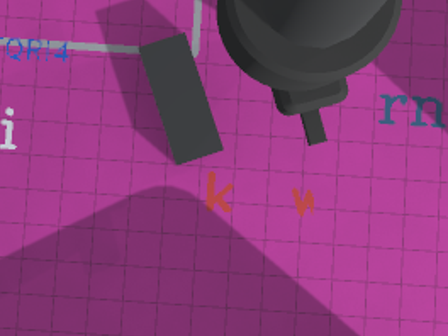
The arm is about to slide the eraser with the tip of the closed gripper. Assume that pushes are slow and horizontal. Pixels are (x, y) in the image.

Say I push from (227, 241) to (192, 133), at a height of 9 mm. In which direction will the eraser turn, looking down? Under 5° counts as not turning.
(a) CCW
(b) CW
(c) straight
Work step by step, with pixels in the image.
In the image, it goes mostly up.
The center of mass is at (180, 99).
The push's line passes through the center of mass.
Pushing up, through the center of mass, slides it with almost no turn.
Answer: c
